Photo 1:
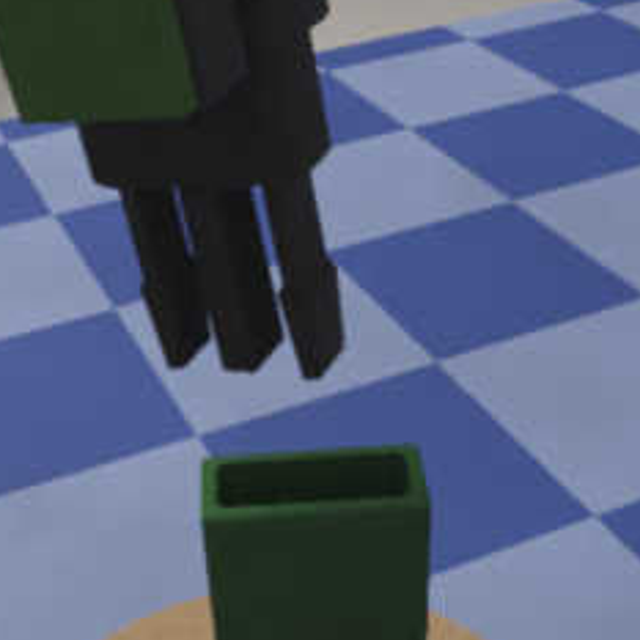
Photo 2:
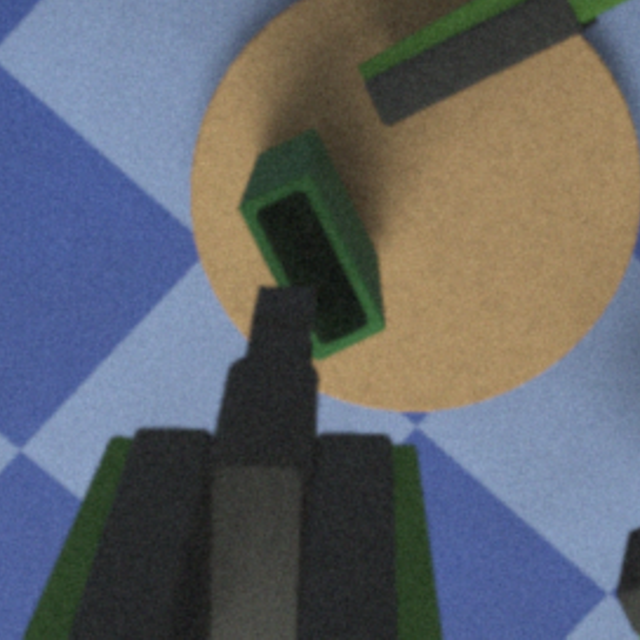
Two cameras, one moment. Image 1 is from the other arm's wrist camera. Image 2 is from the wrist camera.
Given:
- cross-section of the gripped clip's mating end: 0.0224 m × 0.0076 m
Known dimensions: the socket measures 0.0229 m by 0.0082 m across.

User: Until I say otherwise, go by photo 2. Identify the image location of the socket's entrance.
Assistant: [312, 268]
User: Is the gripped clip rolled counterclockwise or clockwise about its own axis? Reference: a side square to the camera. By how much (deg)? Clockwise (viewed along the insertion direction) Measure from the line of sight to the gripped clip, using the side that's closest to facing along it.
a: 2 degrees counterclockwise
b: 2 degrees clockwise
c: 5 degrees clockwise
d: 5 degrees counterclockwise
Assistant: d
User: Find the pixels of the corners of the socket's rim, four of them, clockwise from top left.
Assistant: [252, 211], [303, 187], [372, 324], [321, 348]
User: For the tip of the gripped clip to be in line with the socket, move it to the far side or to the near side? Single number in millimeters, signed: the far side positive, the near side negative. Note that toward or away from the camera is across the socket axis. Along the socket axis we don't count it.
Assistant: -8.4
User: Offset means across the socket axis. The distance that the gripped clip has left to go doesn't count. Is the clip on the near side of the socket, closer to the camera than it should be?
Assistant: No
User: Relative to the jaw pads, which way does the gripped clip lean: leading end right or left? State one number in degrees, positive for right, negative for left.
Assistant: 0
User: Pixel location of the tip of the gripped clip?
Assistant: [284, 353]
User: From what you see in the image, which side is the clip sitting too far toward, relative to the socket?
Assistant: The left
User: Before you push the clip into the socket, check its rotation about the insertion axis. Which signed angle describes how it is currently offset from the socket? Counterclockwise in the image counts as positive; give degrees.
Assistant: -28°
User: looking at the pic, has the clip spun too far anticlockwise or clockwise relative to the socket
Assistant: clockwise
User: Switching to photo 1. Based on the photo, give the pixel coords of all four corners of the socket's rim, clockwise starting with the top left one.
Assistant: [215, 463], [405, 451], [414, 495], [215, 508]
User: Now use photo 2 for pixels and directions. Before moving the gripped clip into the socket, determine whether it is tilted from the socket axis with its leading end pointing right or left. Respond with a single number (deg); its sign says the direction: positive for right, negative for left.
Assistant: 0
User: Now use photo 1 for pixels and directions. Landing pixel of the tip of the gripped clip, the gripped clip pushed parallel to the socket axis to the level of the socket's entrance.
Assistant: [261, 447]
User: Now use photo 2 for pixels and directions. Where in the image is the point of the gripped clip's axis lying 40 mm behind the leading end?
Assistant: [258, 543]
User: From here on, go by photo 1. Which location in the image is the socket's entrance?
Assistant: [312, 479]
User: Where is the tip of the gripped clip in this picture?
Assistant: [255, 357]
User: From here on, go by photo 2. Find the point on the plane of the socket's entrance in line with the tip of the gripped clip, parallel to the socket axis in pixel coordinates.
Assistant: [288, 322]
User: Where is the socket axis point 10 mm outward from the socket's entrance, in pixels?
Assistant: [311, 288]
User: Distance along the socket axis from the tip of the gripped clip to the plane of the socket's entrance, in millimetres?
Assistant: 13.3 mm
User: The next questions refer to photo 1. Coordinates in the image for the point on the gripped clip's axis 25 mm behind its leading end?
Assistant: [207, 156]
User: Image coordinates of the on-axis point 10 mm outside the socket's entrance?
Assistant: [309, 411]
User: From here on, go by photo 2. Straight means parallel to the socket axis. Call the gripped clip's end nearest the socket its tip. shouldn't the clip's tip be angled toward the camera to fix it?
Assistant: no
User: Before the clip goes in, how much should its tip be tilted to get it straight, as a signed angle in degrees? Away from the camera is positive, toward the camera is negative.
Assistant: +10°
